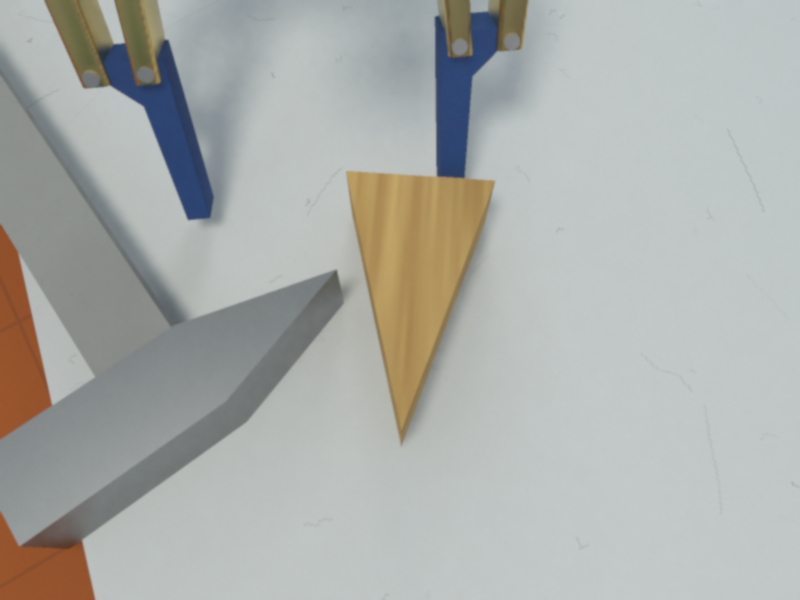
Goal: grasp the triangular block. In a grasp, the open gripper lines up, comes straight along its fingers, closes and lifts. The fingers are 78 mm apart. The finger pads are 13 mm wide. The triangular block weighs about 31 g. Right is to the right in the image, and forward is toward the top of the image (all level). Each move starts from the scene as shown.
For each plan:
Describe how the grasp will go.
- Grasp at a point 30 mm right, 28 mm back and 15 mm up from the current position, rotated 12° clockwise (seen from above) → It's held firmly, and lifts cleanly.
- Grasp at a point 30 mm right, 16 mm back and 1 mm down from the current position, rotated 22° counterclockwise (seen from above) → A finger hits the hammer on the way in.
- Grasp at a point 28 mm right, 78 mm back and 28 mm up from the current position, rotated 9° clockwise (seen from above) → The fingers miss it, and close on air.
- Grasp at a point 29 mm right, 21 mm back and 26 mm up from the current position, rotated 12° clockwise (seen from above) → The fingers miss it, and close on air.
